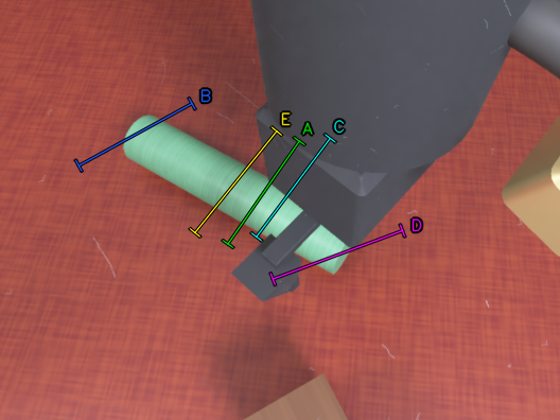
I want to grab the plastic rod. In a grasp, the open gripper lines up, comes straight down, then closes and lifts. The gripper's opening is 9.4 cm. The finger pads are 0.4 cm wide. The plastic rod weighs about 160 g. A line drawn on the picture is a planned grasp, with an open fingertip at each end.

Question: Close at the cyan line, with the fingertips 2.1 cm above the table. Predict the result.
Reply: It's held firmly, and lifts cleanly.
